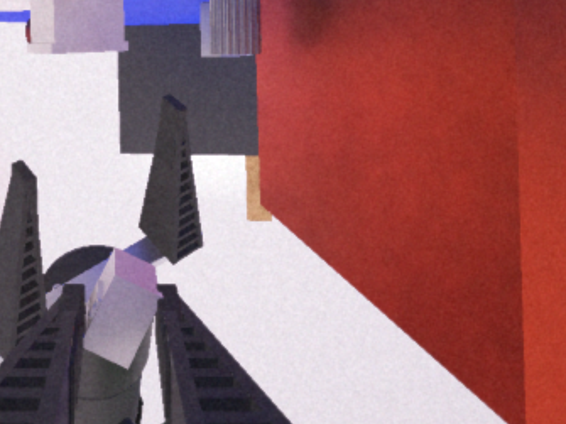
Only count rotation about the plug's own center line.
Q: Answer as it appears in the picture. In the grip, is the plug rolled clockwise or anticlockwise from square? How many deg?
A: 26° clockwise
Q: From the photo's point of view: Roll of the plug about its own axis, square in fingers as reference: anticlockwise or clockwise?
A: clockwise
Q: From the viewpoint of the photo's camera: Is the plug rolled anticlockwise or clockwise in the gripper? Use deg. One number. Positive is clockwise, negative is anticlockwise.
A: +26
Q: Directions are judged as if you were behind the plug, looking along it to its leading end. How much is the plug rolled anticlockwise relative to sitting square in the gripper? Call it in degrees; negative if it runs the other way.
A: -26
